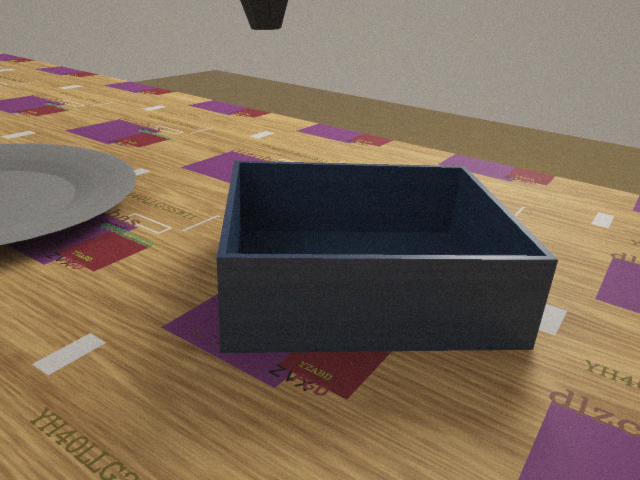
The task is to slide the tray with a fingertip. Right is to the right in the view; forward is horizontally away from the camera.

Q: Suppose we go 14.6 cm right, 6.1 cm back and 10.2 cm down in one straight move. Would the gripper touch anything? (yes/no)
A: yes
